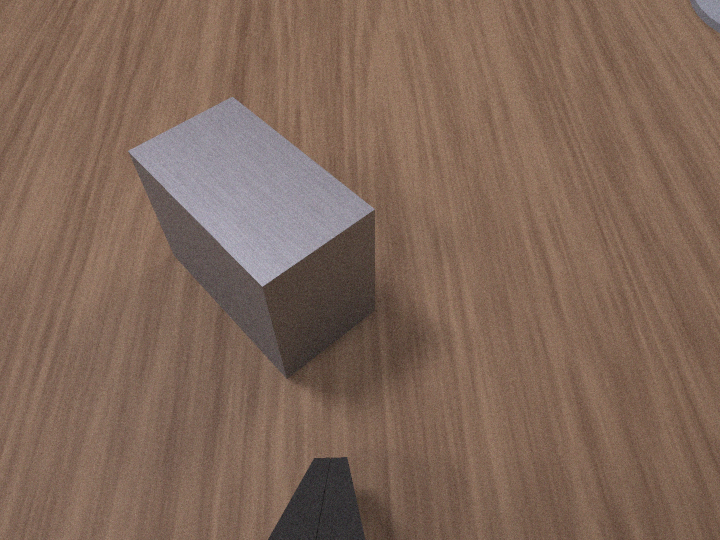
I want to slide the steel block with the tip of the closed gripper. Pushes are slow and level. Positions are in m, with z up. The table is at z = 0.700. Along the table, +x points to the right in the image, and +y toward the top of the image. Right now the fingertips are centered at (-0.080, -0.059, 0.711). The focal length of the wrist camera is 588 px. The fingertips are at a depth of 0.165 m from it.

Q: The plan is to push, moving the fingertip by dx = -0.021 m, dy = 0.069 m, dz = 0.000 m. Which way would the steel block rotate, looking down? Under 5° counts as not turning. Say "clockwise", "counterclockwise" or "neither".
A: neither
